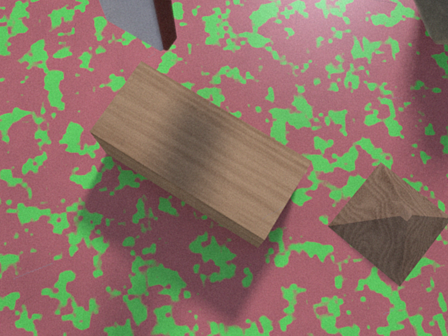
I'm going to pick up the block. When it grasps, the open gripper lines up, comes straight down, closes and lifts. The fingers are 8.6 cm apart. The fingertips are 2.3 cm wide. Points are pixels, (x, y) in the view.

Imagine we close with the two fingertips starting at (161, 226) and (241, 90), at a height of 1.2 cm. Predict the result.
It's held firmly, and lifts cleanly.
